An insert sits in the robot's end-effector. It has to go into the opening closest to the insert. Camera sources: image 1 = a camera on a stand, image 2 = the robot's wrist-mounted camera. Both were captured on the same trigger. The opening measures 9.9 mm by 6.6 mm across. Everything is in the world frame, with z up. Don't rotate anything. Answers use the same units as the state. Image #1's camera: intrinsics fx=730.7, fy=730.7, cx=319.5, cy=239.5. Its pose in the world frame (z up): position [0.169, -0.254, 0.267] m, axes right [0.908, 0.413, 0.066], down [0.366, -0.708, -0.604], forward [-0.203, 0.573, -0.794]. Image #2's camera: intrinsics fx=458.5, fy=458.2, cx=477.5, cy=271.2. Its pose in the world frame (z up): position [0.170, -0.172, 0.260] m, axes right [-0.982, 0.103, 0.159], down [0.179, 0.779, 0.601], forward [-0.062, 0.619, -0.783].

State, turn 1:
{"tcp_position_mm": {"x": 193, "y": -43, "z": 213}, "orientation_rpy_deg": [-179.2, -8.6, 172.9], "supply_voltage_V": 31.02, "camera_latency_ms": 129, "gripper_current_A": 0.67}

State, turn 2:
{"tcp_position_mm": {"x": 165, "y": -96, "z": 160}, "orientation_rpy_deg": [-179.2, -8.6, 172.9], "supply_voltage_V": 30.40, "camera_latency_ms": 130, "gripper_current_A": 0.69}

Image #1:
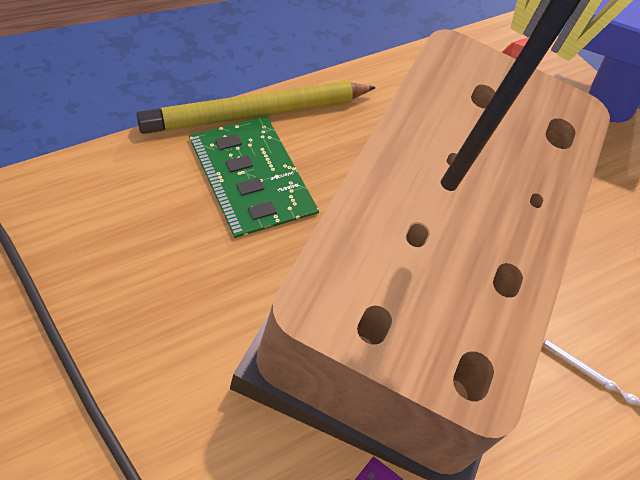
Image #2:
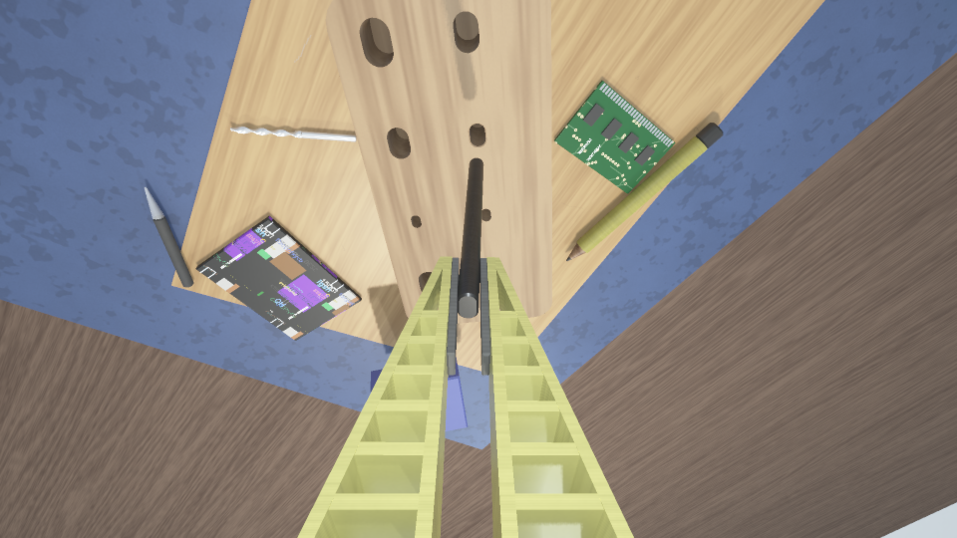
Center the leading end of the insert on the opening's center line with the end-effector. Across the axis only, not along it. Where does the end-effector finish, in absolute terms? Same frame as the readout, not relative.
{"x": 164, "y": -97, "z": 160}
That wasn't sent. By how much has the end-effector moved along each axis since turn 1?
{"x": -28, "y": -53, "z": -53}
